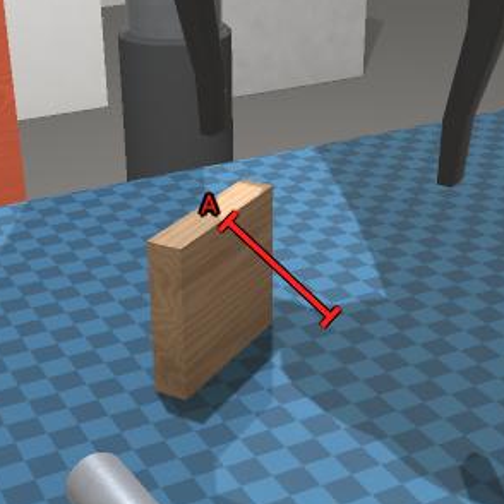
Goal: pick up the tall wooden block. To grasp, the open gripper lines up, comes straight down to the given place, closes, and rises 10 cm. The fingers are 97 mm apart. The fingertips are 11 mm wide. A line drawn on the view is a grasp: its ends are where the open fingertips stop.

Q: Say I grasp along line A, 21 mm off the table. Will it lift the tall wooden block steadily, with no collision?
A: No.
